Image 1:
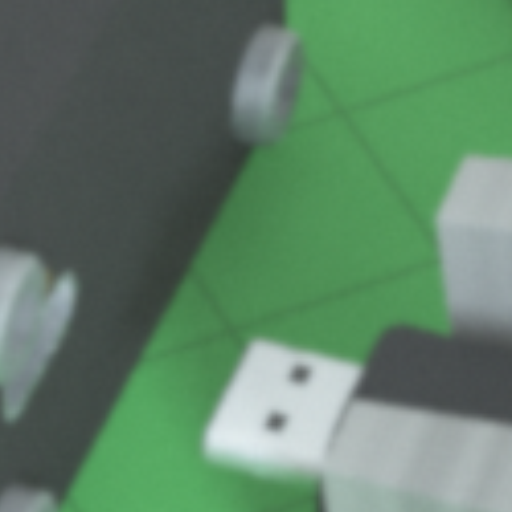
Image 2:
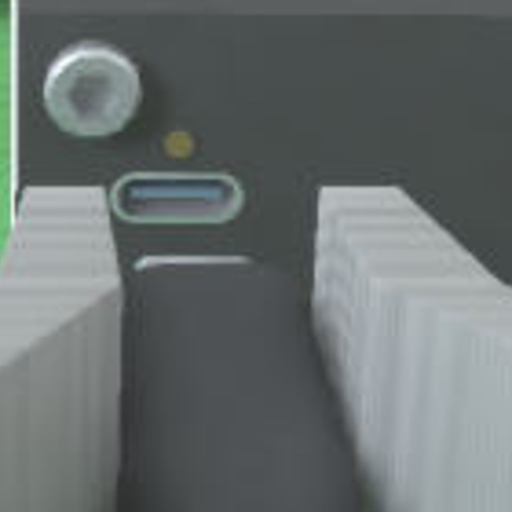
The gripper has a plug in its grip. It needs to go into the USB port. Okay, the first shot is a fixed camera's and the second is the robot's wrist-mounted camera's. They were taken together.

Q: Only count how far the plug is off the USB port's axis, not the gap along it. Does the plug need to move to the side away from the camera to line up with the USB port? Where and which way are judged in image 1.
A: No
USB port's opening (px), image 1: [39, 345]
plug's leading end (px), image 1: [228, 398]
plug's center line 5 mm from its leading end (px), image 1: [318, 422]
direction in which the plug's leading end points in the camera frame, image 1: [-0.95, -0.25, 0.20]
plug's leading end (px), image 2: [194, 270]
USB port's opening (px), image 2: [176, 197]
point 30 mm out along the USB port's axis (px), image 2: [208, 398]
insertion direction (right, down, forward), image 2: [0.02, -0.45, 0.89]
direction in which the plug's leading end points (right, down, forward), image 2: [0.01, -0.45, 0.89]
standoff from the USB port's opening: 0.0103 m
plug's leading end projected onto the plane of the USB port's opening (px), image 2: [184, 209]
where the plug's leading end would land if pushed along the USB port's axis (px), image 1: [44, 349]

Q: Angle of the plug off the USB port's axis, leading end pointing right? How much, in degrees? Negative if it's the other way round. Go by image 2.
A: -0.5

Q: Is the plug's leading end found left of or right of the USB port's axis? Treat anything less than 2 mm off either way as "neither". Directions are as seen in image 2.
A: neither

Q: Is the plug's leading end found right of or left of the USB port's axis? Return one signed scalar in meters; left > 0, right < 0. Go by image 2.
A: -0.0004
